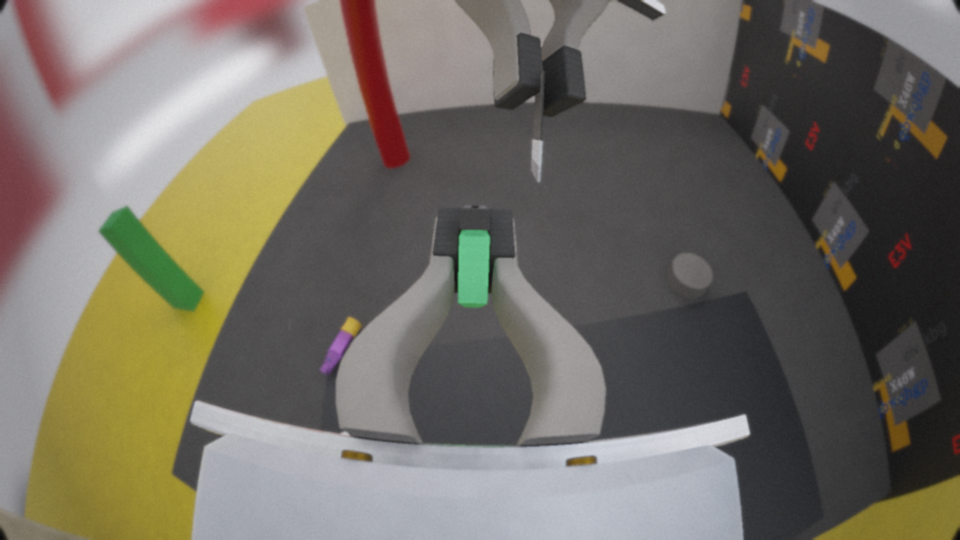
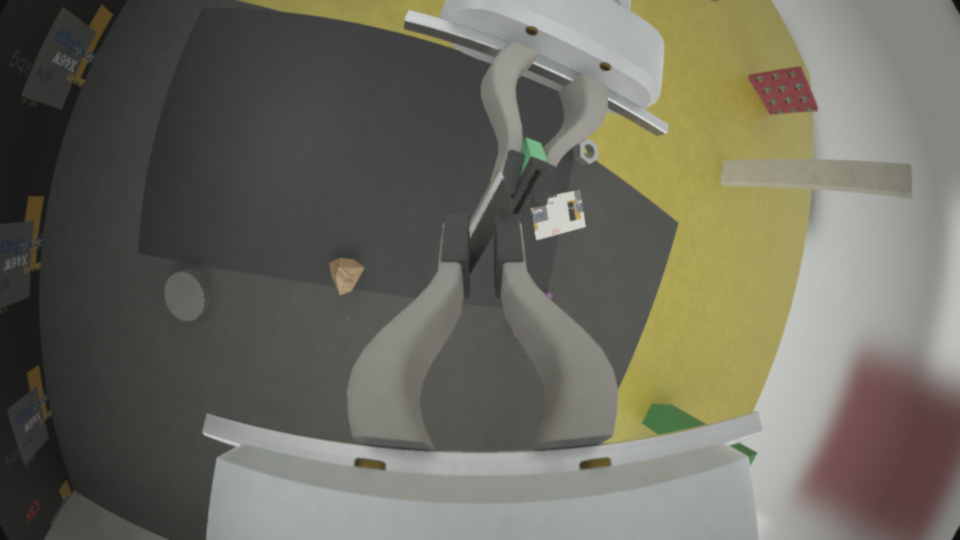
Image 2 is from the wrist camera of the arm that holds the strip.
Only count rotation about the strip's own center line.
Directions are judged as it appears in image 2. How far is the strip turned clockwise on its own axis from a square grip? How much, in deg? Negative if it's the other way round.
26.5
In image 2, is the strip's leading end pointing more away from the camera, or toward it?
away
